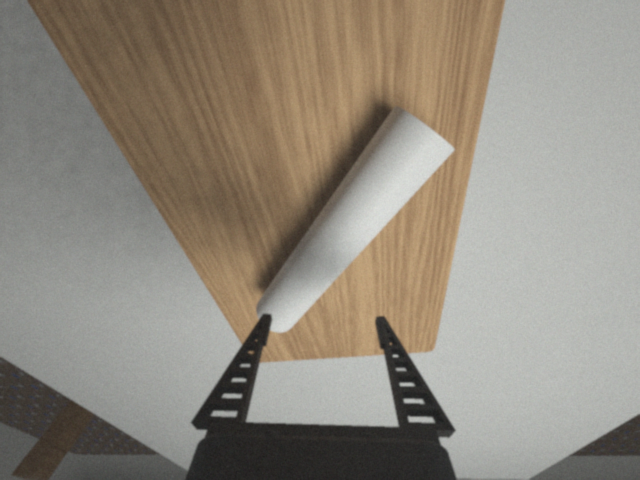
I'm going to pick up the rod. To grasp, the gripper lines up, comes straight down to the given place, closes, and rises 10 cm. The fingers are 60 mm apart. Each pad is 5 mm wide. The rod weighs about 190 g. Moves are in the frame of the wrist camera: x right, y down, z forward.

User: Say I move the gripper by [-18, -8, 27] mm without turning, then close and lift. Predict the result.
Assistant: The fingers miss it, and close on air.
